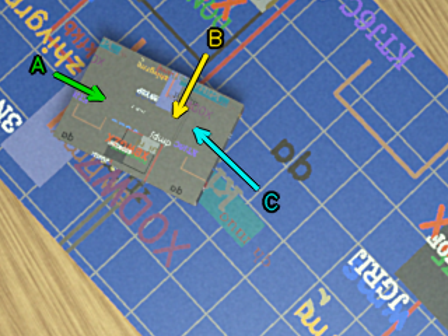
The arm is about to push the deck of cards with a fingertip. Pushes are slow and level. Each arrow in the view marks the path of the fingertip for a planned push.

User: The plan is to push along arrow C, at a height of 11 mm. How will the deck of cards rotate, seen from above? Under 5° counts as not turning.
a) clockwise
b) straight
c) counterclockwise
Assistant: c
